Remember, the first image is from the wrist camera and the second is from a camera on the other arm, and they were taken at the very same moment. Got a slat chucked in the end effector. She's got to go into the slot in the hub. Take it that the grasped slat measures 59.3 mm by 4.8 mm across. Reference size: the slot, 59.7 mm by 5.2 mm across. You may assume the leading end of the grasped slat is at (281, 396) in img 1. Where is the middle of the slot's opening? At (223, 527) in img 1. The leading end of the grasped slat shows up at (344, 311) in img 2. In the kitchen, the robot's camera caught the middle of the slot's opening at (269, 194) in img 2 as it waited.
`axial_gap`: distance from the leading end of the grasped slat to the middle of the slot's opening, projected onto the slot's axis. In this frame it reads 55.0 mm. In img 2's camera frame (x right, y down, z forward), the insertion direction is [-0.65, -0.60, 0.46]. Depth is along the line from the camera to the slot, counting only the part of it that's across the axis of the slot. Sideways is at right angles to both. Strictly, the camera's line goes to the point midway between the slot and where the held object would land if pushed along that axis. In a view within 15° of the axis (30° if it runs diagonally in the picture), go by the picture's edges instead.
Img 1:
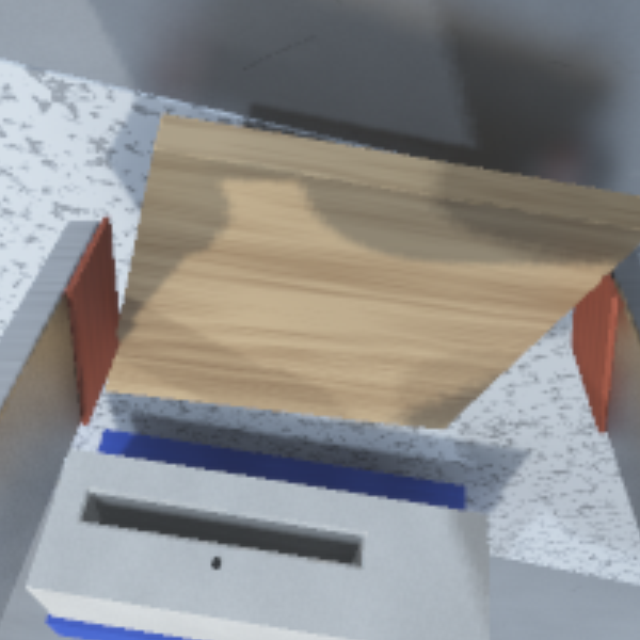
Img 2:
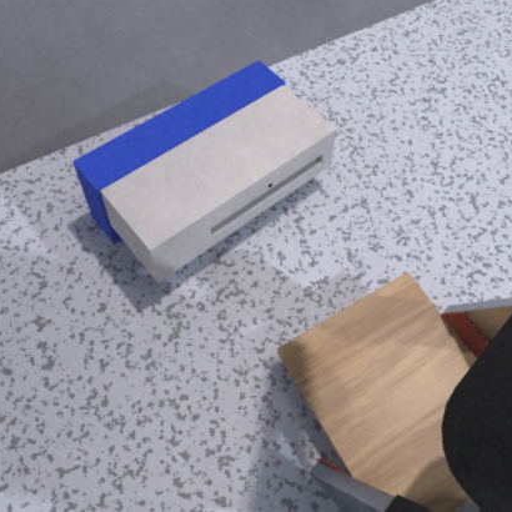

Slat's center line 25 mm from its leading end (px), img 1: (315, 339)
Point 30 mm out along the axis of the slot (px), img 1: (220, 488)
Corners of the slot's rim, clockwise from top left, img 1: (89, 491), (363, 535), (361, 565), (80, 520)
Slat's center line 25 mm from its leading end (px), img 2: (382, 367)
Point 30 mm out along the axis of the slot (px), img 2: (318, 241)
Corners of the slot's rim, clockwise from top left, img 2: (211, 228), (322, 155), (321, 162), (212, 236)
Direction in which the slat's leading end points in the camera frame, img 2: [-0.50, -0.70, 0.51]
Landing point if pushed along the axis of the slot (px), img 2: (252, 217)
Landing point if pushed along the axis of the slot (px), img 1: (273, 484)

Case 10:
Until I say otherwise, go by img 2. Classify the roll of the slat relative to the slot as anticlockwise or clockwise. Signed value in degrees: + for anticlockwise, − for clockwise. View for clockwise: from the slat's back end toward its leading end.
5

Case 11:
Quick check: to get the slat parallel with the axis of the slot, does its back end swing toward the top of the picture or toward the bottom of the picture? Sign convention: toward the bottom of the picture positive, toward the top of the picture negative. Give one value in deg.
-10

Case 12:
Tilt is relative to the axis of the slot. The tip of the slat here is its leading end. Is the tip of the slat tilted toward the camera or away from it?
away

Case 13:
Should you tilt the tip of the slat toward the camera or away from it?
toward

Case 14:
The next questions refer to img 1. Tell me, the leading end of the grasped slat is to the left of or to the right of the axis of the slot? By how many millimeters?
10.1 mm right

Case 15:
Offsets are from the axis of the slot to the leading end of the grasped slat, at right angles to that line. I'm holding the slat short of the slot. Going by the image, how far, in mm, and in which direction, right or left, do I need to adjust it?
10.1 mm, left
